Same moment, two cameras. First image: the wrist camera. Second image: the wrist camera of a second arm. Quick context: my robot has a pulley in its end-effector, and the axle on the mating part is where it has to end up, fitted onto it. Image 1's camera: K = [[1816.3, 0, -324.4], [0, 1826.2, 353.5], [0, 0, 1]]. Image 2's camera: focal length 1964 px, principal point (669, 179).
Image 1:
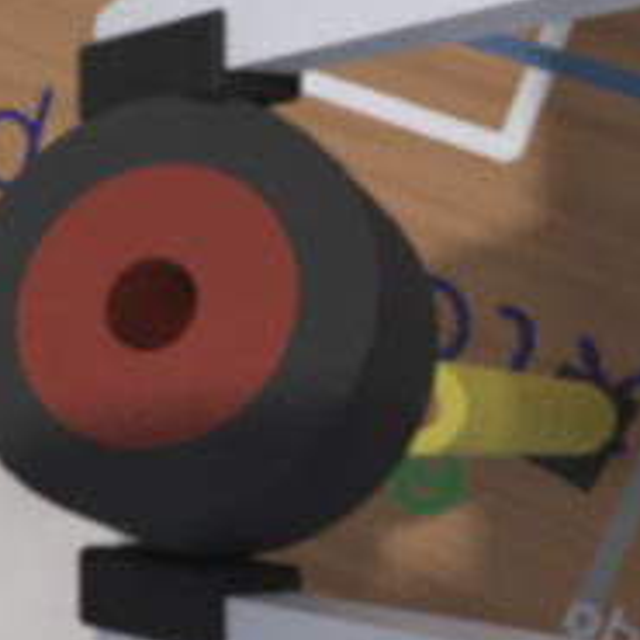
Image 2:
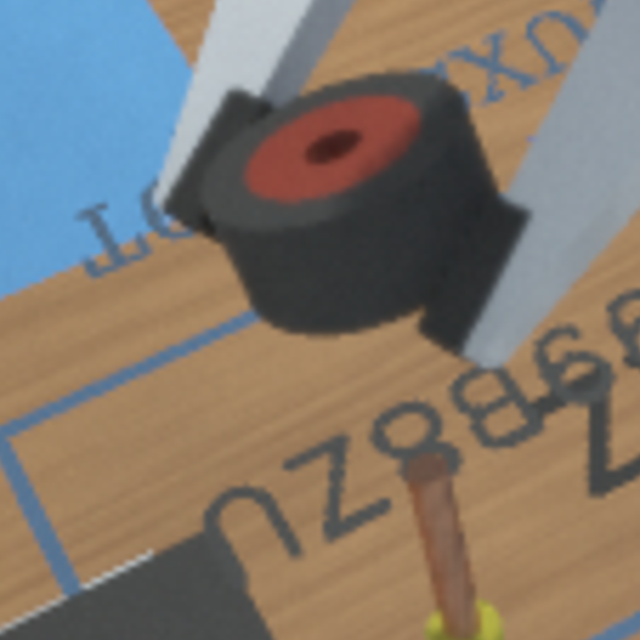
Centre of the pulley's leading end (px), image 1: (229, 357)
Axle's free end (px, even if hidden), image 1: (324, 400)
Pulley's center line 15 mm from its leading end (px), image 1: (153, 306)
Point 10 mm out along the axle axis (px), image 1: (288, 397)
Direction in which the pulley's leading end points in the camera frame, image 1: [0.60, 0.25, 0.76]
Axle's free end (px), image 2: (426, 469)
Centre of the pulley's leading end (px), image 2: (379, 255)
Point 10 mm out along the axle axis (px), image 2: (413, 412)
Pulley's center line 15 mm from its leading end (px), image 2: (334, 150)
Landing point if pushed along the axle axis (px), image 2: (424, 448)
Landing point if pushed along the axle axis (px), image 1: (354, 372)

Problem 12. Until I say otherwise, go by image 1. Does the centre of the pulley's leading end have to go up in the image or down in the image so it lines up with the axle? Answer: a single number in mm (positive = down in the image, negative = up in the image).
2.8

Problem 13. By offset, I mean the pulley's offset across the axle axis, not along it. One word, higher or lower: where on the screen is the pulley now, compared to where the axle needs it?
higher

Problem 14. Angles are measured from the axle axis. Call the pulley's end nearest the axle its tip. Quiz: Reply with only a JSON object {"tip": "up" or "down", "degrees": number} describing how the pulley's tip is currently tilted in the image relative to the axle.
{"tip": "down", "degrees": 11.6}

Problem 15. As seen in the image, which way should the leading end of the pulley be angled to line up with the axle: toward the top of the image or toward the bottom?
top

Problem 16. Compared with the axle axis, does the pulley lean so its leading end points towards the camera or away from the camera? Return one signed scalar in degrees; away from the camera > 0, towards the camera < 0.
-2.2

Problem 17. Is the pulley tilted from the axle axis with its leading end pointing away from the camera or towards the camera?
Towards

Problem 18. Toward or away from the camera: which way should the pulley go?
Away from the camera

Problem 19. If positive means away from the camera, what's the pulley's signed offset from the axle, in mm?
-2.4 mm
